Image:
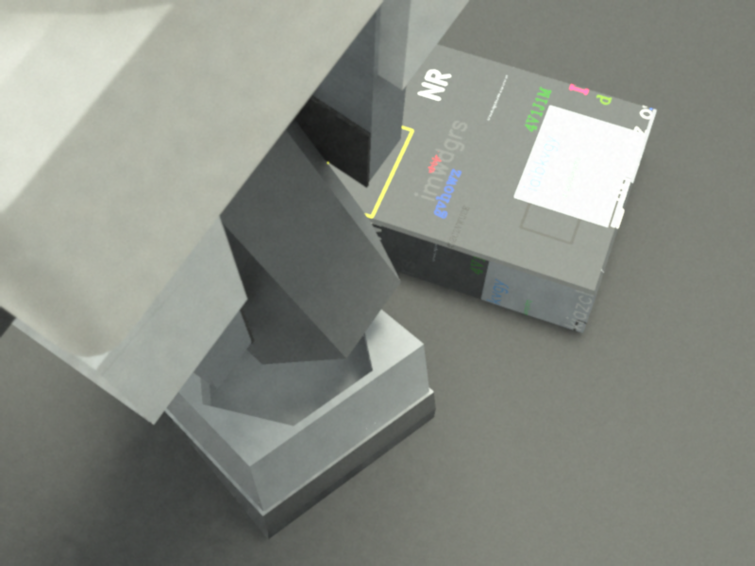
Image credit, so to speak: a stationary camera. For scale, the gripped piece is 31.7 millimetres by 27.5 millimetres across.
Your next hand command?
Tilt the gripped piece's tail end 18.9 degrees right and 7.5 degrees to the far side, pivoting on its leading end. Twist it 9.6 degrees clockwise, as seen from its tail end. Shift the gripped piece 8.0 mm left and 4.5 mm to the near side. Then guide it straight in.
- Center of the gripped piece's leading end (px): [316, 290]
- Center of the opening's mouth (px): [282, 350]
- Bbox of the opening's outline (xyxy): [197, 285, 371, 423]
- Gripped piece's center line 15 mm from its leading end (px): [276, 245]
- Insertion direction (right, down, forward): [0.11, 0.70, 0.71]
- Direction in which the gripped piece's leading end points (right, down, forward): [0.39, 0.50, 0.77]
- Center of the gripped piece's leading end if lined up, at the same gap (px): [274, 318]
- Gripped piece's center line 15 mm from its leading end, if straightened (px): [303, 227]
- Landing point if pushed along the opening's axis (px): [322, 322]
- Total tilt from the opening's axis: 20.3 degrees
